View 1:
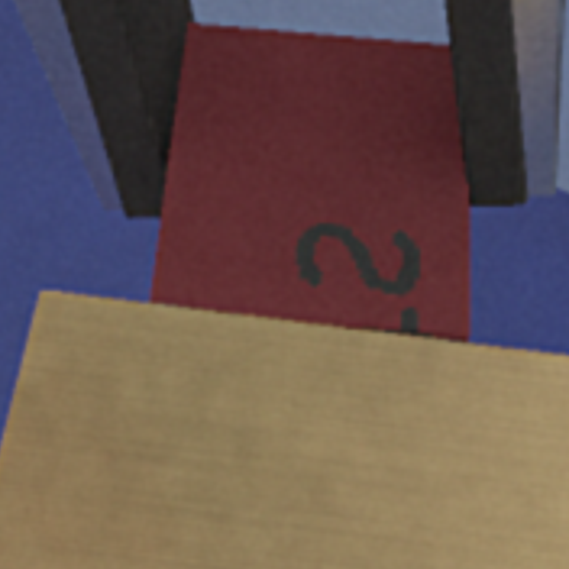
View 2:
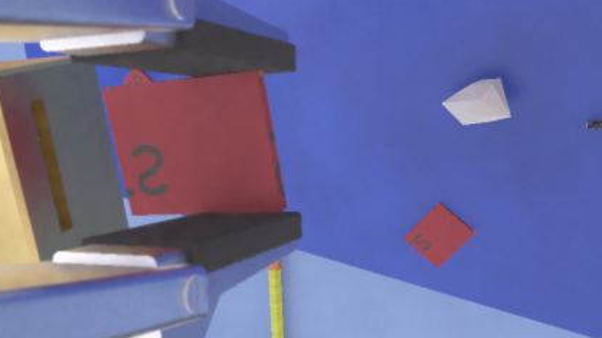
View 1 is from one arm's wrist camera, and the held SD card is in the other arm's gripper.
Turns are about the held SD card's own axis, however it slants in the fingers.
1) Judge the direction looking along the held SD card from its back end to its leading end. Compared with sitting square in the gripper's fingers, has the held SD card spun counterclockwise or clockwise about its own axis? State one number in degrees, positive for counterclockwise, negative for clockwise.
+13
